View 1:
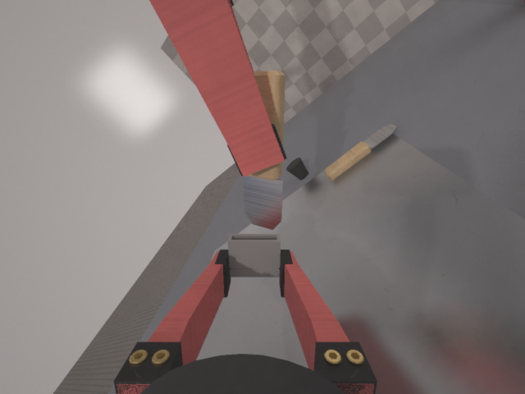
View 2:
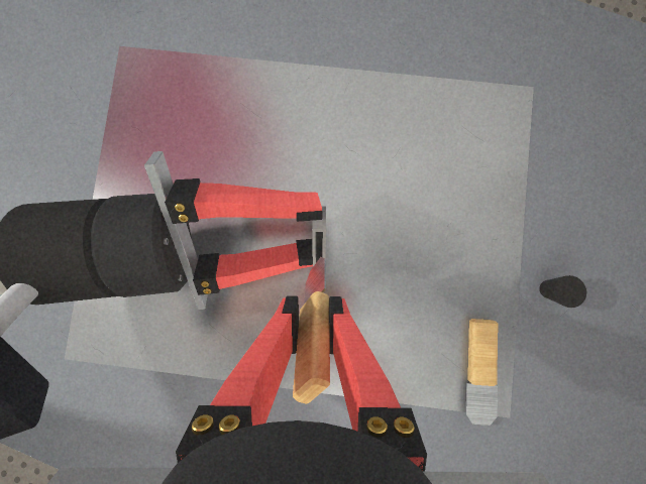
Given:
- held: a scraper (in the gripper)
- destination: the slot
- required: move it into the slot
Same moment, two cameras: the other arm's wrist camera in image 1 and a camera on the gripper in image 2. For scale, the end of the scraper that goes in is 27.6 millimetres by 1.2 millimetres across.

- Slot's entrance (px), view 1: (254, 237)
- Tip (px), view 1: (262, 226)
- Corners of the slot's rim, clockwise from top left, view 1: (232, 235), (276, 235), (277, 239), (231, 239)
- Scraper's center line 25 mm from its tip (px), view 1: (262, 192)
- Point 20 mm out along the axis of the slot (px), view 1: (254, 212)
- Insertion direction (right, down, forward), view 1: [0.00, 0.92, 0.40]
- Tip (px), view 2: (315, 263)
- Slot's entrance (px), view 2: (319, 249)
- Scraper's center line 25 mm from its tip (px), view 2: (314, 289)
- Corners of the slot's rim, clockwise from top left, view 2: (315, 231), (322, 231), (322, 264), (315, 264)
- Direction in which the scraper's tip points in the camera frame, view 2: [0.01, -0.62, 0.79]
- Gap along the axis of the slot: 10.1 mm
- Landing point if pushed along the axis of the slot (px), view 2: (316, 254)
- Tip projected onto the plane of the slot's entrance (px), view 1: (262, 239)
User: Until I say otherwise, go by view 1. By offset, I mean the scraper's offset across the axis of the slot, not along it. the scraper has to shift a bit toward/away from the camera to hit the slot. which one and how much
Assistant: away, 2.3 mm
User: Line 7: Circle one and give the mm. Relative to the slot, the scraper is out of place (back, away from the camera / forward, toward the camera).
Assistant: Forward, toward the camera, 2.3 mm
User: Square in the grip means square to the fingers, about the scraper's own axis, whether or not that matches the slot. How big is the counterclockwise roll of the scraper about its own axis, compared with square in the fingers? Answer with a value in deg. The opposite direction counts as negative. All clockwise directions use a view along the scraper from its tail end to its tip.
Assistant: -29
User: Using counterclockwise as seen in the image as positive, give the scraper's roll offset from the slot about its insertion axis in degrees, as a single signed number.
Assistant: -29
